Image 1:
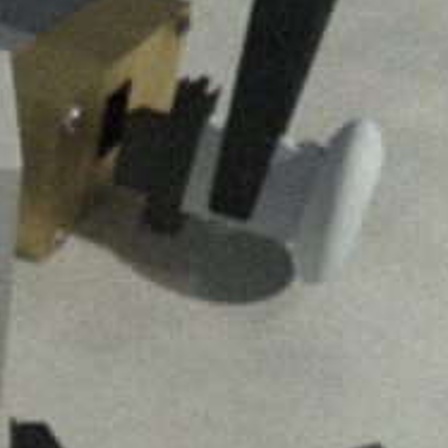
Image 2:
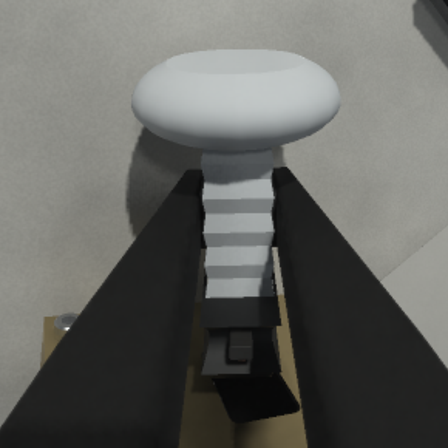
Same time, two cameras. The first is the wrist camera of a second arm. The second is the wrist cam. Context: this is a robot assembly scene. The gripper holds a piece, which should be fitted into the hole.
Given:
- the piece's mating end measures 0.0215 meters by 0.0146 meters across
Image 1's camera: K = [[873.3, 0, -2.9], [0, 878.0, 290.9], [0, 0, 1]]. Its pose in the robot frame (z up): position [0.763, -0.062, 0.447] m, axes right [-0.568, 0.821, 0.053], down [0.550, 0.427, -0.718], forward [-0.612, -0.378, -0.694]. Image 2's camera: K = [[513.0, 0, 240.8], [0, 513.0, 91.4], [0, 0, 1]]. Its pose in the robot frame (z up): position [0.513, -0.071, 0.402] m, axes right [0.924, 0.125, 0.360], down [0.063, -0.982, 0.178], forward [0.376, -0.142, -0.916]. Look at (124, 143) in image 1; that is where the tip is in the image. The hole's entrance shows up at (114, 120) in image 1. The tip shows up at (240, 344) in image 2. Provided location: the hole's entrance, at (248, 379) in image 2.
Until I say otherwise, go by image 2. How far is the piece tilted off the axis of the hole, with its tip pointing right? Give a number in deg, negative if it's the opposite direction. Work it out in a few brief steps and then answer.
Tip at (240, 344)
50 mm back along its center line: (237, 142)
If it were straight, that would be at (269, 138)
The difference has a component of 30.4 px left
At about 4.59 px/mm, that's 30.4 / 4.59 = 6.6 mm
Its back end leans asin(6.6 / 50) = 8° that way, so its tip points right
So: 8
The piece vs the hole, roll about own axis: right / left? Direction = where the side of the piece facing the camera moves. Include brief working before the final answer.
Across its tip, its midline runs from (211, 345) to (270, 343)
Matched to the hole, that would run from (212, 352) to (267, 336)
So it's rolled about 20° left
So: Left
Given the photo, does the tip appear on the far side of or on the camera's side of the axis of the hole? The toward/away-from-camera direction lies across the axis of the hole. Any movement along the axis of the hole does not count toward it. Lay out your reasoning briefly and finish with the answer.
Image 2: tip at (240, 344), hole at (248, 379)
Image 1: tip at (124, 143), hole at (114, 120)
Let g be the gap along the axis, d the offset away from image 2's camera, and s the offset to the right in image 2
s ≈ -2.8 mm
In image 2 it looks 6.8 mm out along the axis: 0.8 g + 0.6 d + 0.01 s = 6.8
In image 1 it looks 4.9 mm across the axis (down is positive): 0.99 d + 0.13 s = 4.9
Solving: g = 4.5 mm, d = 5.3 mm
So: Far side
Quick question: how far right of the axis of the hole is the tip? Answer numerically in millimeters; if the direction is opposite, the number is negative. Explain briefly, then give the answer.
Tip at (240, 344), hole at (248, 379)
Gap along the axis ≈ 4.5 mm
Pushed straight in, it lands at (238, 361)
Its miss has a component of 12.0 px left
Scale that way ≈ 4.34 px/mm
Offset = 12.0 / 4.34 = 2.8 mm
So: -2.8
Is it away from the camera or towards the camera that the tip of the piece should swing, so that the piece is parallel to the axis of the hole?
Towards
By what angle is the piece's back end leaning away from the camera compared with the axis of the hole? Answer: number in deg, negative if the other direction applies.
-6
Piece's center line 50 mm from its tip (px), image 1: (296, 191)
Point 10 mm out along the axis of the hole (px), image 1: (145, 132)
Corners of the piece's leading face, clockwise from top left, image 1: (126, 112), (139, 105), (122, 171), (110, 181)
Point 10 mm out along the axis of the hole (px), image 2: (253, 338)
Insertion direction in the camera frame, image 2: [-0.13, 0.98, 0.14]
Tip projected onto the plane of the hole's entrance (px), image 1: (111, 137)
